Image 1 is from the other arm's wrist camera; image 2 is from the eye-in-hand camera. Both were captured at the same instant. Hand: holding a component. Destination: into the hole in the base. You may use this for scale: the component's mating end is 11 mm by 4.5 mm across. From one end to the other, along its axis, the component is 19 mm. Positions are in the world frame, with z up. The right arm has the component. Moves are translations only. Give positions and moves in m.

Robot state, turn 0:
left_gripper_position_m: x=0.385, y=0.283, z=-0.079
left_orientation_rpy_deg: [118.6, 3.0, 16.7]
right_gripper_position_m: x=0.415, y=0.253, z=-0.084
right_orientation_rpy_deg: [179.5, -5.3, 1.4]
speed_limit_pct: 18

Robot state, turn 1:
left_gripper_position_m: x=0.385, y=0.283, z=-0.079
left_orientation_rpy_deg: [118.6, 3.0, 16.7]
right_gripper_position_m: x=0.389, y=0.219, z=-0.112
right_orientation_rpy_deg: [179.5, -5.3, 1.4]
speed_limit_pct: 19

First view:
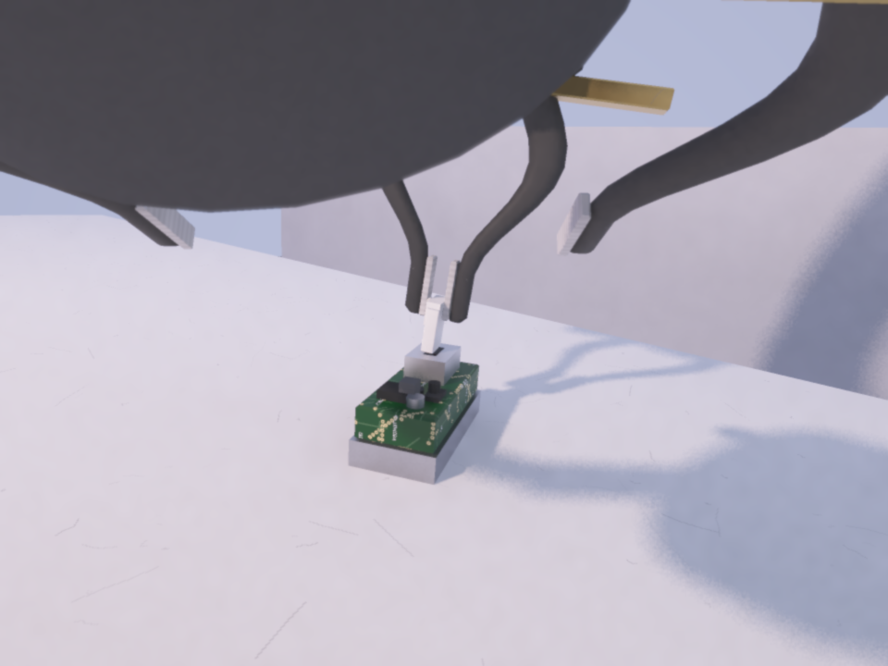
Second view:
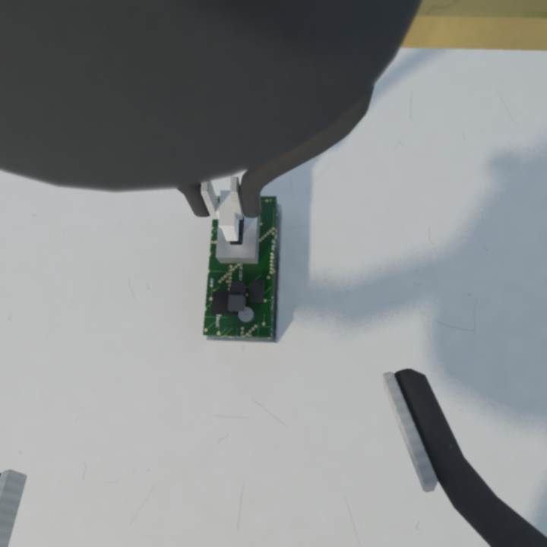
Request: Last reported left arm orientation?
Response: [118.6, 3.0, 16.7]
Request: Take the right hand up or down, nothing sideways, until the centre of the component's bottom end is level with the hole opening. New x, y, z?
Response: x=0.389, y=0.219, z=-0.112
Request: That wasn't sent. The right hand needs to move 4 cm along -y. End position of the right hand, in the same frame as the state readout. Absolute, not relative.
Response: x=0.389, y=0.179, z=-0.112
